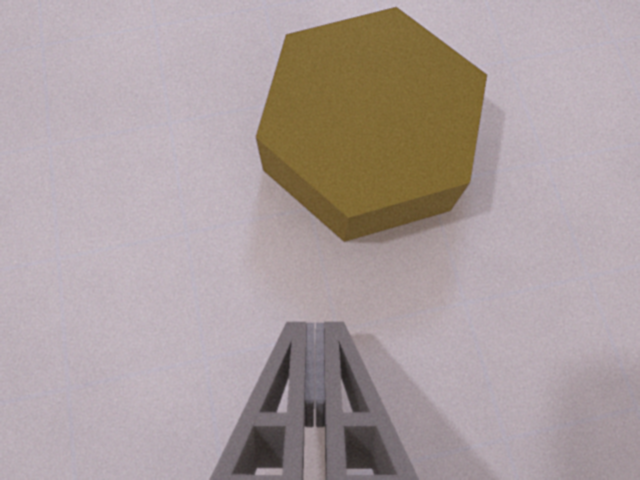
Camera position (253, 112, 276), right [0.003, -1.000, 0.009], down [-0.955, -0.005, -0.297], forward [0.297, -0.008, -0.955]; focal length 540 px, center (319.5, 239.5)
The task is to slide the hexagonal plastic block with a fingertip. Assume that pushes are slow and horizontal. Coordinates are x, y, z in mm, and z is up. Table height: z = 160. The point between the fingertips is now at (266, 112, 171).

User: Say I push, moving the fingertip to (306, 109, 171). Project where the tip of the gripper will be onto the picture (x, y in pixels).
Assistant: (329, 149)

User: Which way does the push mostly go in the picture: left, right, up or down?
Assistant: up

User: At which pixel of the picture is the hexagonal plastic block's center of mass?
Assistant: (370, 124)

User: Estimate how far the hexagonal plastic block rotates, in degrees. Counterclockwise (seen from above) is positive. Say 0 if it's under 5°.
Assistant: -7

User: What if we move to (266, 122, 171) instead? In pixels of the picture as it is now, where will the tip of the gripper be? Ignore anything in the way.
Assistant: (262, 333)
